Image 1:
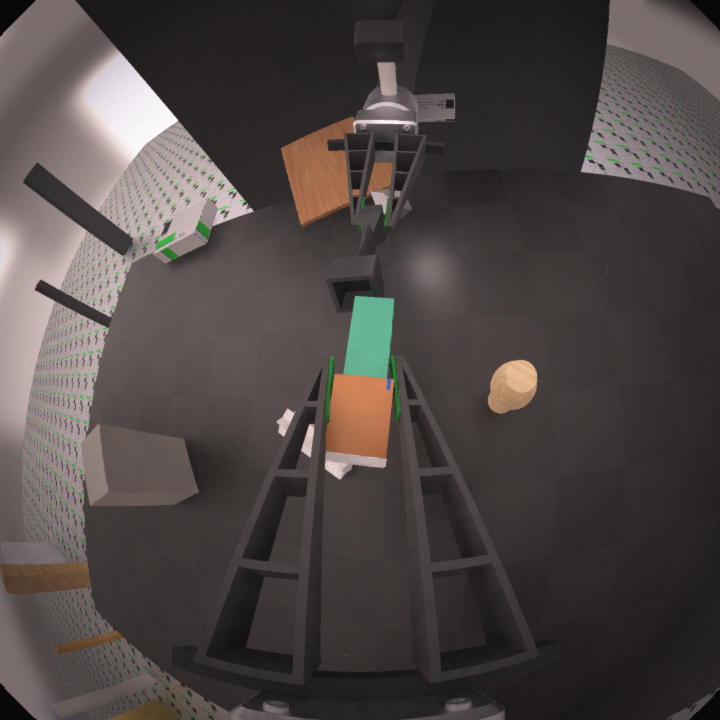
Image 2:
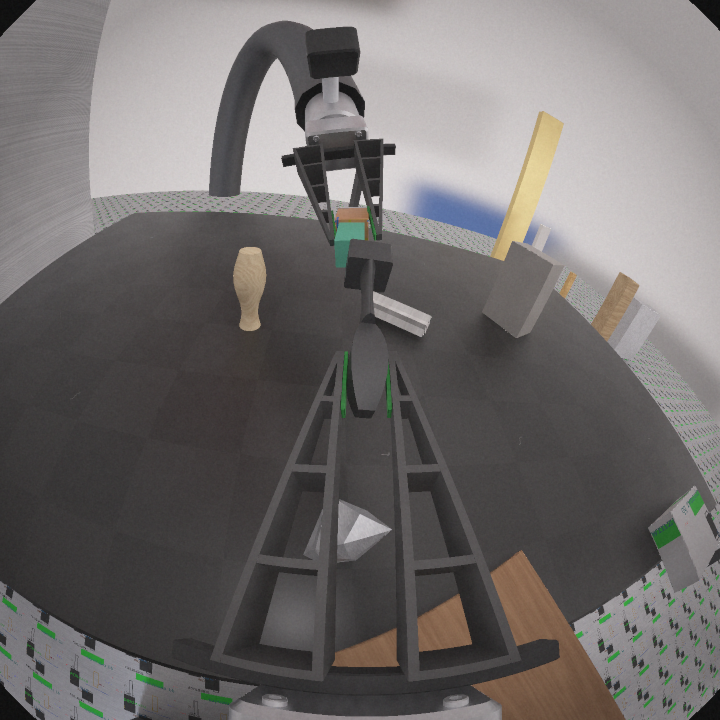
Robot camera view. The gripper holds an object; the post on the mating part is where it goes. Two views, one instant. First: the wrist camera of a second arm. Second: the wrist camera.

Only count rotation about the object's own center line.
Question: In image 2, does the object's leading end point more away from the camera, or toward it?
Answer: away
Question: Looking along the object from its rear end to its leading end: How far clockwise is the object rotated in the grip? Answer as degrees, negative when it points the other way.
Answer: 10
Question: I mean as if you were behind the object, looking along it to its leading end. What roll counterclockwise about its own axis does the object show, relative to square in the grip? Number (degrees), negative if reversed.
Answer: -10
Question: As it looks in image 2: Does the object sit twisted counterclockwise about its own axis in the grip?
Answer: no
